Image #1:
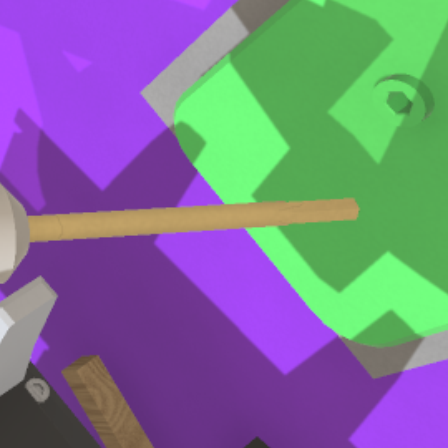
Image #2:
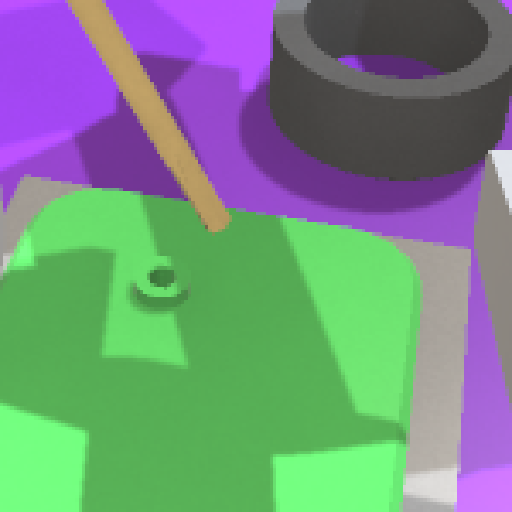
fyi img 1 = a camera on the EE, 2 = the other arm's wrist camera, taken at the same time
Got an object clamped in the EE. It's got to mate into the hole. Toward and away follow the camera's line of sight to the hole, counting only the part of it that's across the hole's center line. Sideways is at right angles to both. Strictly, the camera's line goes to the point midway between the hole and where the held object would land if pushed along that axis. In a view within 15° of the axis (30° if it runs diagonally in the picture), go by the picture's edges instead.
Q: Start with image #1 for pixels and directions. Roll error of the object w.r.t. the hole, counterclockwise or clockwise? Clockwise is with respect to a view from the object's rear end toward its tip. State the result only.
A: Counterclockwise
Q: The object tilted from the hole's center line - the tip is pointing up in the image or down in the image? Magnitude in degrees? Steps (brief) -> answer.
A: Tip at (352, 208)
30 mm back along its center line: (142, 222)
If it were straight, that would be at (199, 324)
The difference has a component of 117.5 px up in the image
At about 8.53 px/mm, that's 117.5 / 8.53 = 13.8 mm
Its rear end leans asin(13.8 / 30) = 27° that way, so its tip points down in the image
So: Down, 27 degrees
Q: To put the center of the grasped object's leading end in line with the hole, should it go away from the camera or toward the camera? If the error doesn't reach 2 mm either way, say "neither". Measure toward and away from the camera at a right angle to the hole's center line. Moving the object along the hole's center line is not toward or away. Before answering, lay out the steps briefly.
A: Image #1: tip at (352, 208), hole at (398, 103)
Image #2: tip at (219, 224), hole at (162, 276)
Let g be the gap along the axis, d the offset away from image #1's camera, and s the offset downward in image #1
s ≈ 7.2 mm
In image #1 it looks 13.0 mm out along the axis: 0.67 g + 0.75 d - 0.03 s = 13.0
In image #2 it looks 5.7 mm out along the axis: 0.71 g - 0.7 d - 0.1 s = 5.7
Solving: g = 14.0 mm, d = 5.1 mm
So: Toward
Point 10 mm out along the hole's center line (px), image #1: (353, 136)
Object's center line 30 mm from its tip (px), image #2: (94, 16)
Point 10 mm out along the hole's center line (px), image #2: (162, 214)
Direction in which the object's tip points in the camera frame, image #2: [0.44, 0.79, 0.43]
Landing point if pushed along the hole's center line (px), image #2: (215, 312)
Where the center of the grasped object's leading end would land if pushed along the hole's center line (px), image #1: (414, 161)
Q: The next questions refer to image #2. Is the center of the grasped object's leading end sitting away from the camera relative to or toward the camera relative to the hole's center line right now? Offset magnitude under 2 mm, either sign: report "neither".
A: Toward
